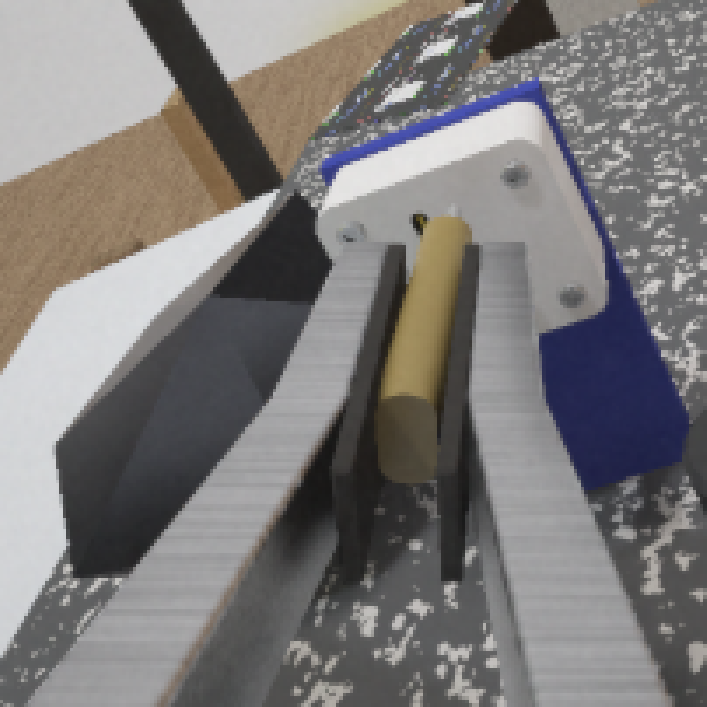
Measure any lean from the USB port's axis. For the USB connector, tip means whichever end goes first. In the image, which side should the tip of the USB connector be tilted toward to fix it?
Left
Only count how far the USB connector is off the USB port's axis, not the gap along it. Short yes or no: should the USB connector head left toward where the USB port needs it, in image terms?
Yes
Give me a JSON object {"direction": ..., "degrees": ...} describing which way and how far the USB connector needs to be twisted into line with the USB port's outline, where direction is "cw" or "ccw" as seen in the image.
{"direction": "ccw", "degrees": 23}
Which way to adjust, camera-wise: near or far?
Far.
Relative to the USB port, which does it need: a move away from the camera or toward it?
away
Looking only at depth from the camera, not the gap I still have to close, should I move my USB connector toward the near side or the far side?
Toward the far side.
